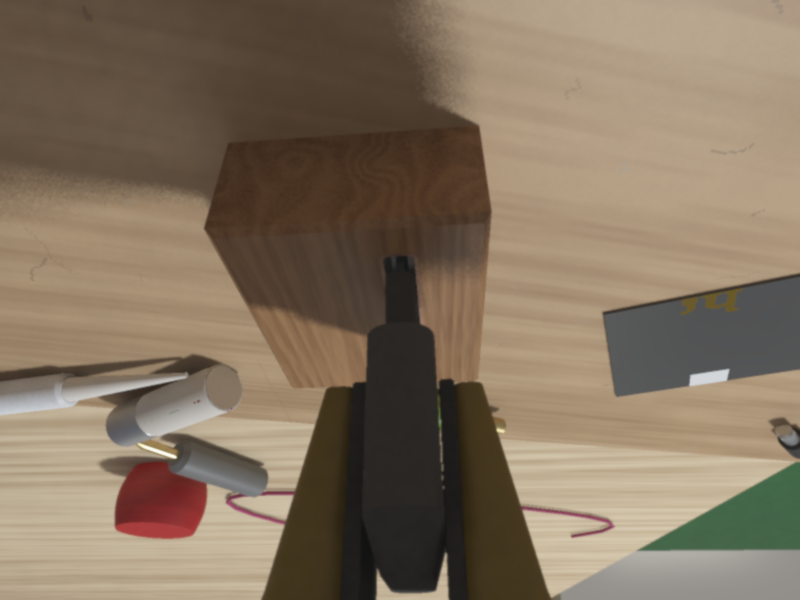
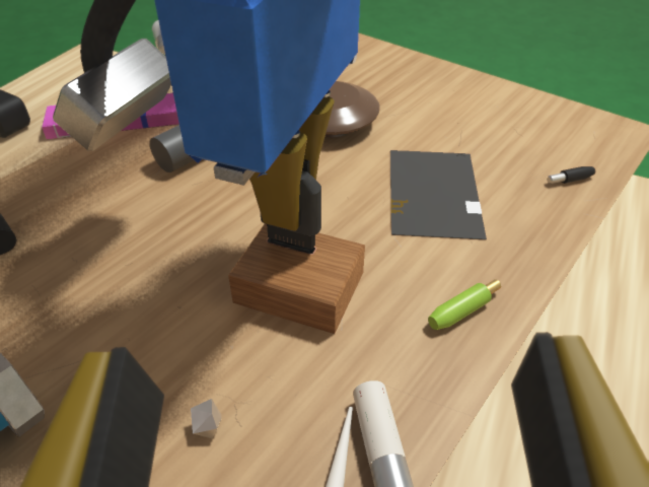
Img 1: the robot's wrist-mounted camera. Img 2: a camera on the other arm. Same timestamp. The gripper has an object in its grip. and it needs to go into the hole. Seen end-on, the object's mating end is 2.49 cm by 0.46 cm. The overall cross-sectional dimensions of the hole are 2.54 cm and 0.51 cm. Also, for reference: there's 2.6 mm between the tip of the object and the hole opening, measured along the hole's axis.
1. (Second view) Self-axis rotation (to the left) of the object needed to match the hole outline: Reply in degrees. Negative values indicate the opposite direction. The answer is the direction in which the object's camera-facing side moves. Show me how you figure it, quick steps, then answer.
Across its tip, its midline runs from [269, 234] to [314, 247]
Matched to the hole, that would run from [269, 234] to [314, 247]
So it's rolled about 0°
Answer: 0
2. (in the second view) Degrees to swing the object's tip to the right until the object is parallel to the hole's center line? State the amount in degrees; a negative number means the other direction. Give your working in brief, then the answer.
Tip at [291, 240]
10 mm back along its center line: [290, 225]
If it were straight, that would be at [290, 226]
The difference has a component of 0.1 px to the right
At about 2.03 px/mm, that's 0.1 / 2.03 = 0.0 mm
Its back end leans asin(0.0 / 10) = 0° that way
Answer: 0
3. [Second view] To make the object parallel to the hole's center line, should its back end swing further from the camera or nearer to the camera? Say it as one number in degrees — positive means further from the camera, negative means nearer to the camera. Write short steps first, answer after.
Tip at [291, 240]
10 mm back along its center line: [290, 225]
If it were straight, that would be at [290, 226]
The difference has a component of 0.1 px further from the camera
At about 1.34 px/mm, that's 0.1 / 1.34 = 0.1 mm
Its back end leans asin(0.1 / 10) = 1° that way, so its tip points nearer to the camera
Answer: -1
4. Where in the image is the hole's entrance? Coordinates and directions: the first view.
[404, 300]
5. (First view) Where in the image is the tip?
[405, 313]
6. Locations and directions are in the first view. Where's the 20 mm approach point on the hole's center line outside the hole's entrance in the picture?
[405, 404]
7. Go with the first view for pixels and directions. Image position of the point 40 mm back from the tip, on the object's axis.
[409, 562]
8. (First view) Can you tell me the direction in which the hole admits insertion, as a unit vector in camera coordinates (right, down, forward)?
[-0.01, -0.81, 0.59]
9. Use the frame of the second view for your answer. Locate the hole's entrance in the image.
[291, 244]
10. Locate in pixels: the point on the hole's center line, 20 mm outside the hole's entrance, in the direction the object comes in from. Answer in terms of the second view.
[289, 214]
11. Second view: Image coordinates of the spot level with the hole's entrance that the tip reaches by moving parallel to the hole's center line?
[291, 244]
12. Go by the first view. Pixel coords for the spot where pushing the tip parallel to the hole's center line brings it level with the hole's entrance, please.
[404, 301]
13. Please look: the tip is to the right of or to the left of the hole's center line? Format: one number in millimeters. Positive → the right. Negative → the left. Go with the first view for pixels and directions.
0.2
